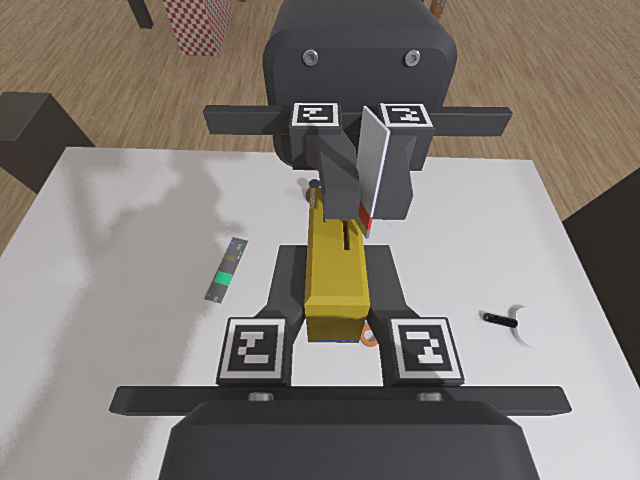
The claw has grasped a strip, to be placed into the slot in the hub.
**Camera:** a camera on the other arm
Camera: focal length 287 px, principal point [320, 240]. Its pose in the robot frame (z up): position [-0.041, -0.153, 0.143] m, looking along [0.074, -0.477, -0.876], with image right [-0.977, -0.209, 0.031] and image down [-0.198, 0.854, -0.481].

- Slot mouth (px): [345, 234]
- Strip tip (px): [359, 225]
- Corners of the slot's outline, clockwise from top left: [342, 219], [347, 219], [349, 249], [344, 249]
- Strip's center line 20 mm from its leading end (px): [366, 176]
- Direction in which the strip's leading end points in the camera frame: [0.00, 0.63, 0.78]
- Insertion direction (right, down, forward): [0.00, 0.63, 0.78]
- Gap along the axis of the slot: 2.2 mm
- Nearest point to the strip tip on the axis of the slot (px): [346, 229]
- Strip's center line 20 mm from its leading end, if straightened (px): [366, 176]
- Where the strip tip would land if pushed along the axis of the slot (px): [358, 229]
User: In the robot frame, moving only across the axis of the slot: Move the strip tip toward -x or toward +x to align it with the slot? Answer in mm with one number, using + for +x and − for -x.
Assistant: +3.8
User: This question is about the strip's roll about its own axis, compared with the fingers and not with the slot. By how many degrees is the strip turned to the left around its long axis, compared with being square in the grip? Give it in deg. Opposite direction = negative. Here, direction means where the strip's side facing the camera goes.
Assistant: -21
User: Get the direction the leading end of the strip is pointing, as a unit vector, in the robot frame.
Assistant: [-0.07, 0.17, -0.98]
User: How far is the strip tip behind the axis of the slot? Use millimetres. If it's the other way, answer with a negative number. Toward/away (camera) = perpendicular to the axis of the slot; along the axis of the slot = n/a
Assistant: +2.7
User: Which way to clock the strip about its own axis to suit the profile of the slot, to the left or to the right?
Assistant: Left
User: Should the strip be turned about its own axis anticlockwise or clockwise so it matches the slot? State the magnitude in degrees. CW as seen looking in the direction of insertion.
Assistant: 21 degrees clockwise
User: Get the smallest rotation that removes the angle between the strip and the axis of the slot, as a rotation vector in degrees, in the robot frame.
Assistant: [0, 0, 0]
